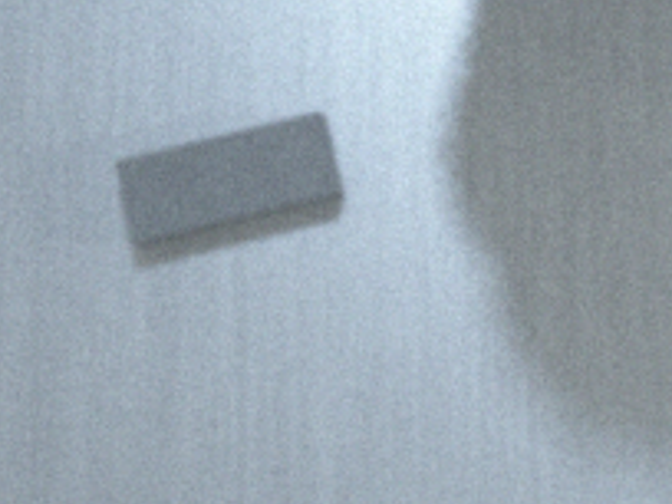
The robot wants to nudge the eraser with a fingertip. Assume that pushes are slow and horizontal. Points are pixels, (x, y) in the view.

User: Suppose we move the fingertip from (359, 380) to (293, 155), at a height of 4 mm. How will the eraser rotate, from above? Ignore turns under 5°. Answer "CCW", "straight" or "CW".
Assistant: CCW

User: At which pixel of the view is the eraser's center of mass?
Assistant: (231, 179)

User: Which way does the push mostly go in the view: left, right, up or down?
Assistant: up
